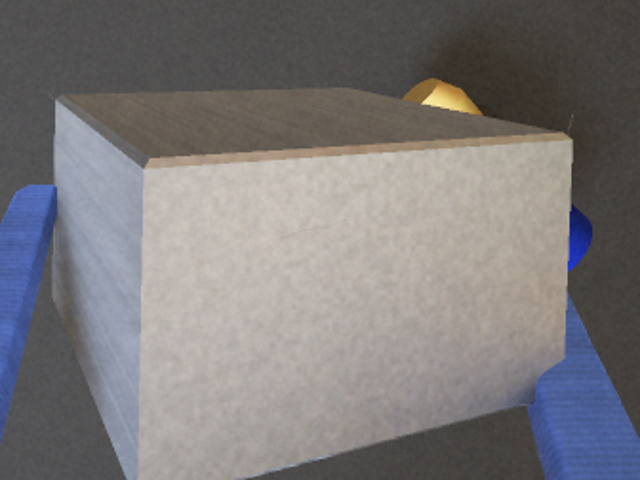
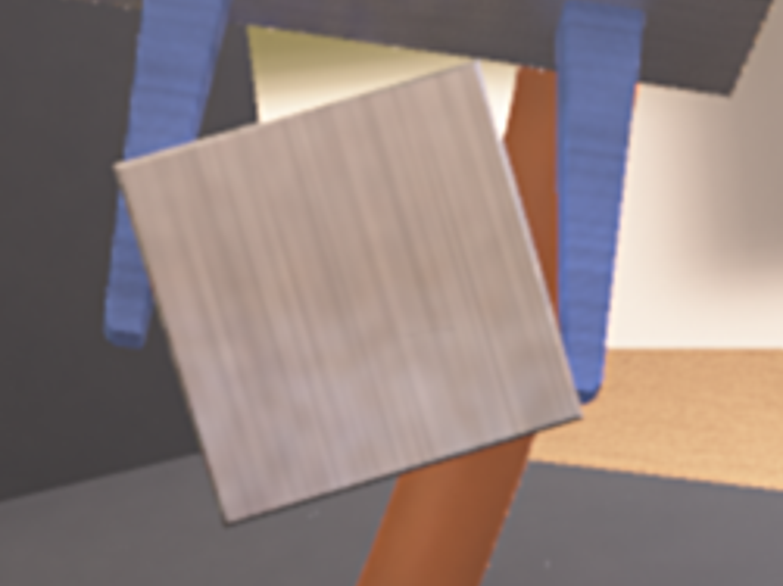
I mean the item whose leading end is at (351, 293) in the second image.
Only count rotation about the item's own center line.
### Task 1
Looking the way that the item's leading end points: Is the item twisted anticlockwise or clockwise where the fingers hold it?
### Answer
Clockwise
